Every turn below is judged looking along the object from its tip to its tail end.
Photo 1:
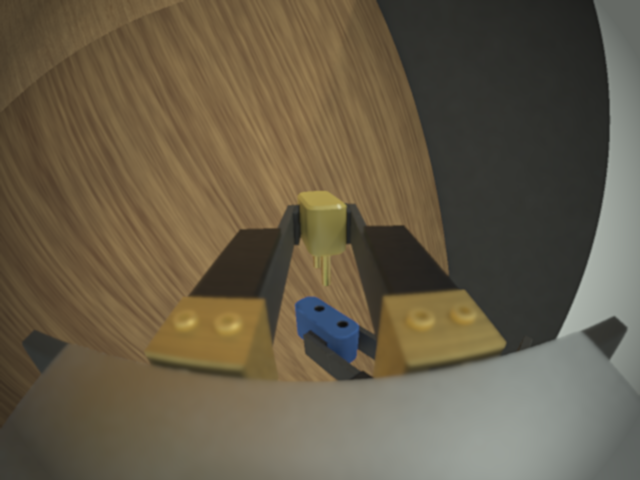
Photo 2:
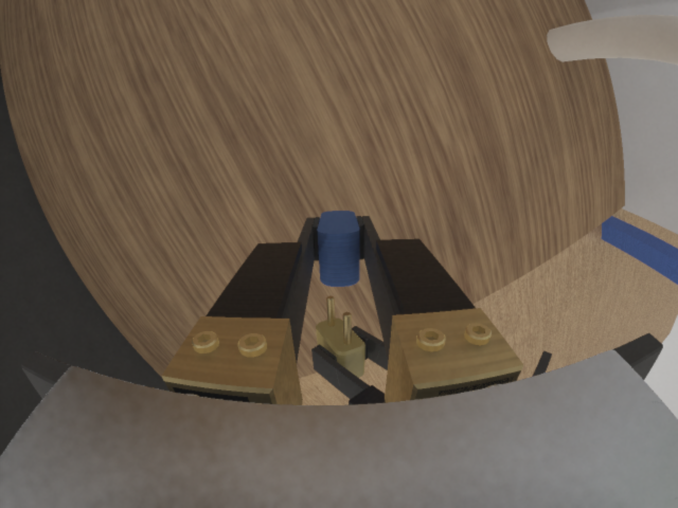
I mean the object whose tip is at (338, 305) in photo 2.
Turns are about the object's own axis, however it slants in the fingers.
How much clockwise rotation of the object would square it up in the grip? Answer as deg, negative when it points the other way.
-14
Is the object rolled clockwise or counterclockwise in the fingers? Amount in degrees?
Clockwise, 14°
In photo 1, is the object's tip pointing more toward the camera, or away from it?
Away
